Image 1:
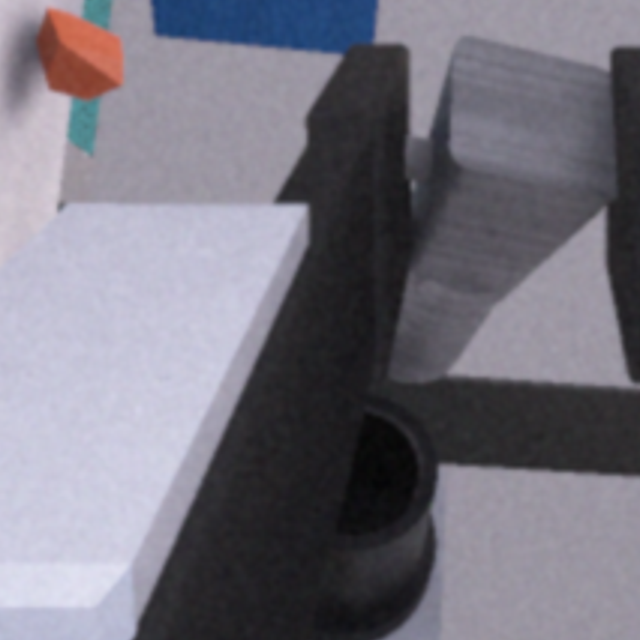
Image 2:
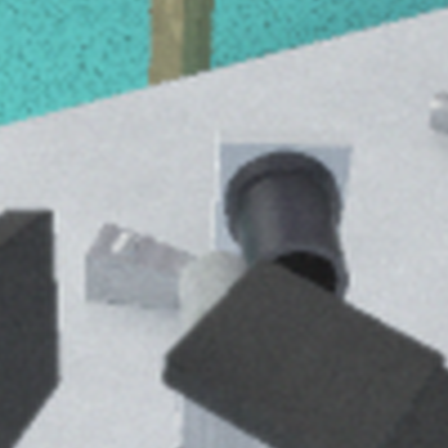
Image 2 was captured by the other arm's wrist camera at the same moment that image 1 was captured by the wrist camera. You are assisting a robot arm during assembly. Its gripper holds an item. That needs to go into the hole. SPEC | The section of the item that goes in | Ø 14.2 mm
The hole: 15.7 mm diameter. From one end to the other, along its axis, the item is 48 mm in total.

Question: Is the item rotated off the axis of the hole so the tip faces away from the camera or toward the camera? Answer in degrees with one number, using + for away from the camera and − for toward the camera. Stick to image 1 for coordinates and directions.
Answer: -1
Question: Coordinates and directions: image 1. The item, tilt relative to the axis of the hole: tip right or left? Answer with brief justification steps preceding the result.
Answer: Tip at (402, 341)
30 mm back along its center line: (479, 211)
If it were straight, that would be at (425, 203)
The difference has a component of 55.3 px right
At about 9.13 px/mm, that's 55.3 / 9.13 = 6.1 mm
Its tail end leans asin(6.1 / 30) = 12° that way, so its tip points left
So: left
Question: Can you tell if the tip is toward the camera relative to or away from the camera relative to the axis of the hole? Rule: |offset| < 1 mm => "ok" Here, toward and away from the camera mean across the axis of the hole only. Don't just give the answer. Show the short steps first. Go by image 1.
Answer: Image 1: tip at (402, 341), hole at (354, 468)
Image 2: tip at (217, 278), hole at (297, 285)
Let g be the gap along the axis, d the offset away from image 1's camera, and s the offset to the right in image 1
s ≈ 3.5 mm
In image 1 it looks 16.0 mm out along the axis: 0.42 g + 0.91 d - 0.02 s = 16.0
In image 2 it looks -3.8 mm out along the axis: 0.65 g - 0.23 d - 0.72 s = -3.8
Solving: g = 3.7 mm, d = 16.0 mm
So: away
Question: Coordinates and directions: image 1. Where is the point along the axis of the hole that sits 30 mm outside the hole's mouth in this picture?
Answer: (370, 343)
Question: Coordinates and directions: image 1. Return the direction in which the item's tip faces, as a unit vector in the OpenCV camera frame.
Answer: [-0.35, 0.59, 0.72]
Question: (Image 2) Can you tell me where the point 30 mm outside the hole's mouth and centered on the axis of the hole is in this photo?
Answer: (317, 397)
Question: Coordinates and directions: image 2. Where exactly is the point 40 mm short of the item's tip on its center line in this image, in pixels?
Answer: (236, 400)
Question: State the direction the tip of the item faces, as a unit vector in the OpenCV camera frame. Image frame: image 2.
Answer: [-0.17, -0.46, 0.87]
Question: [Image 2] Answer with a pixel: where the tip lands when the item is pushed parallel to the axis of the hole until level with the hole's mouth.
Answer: (216, 266)
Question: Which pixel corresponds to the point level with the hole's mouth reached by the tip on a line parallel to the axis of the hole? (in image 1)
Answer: (400, 355)
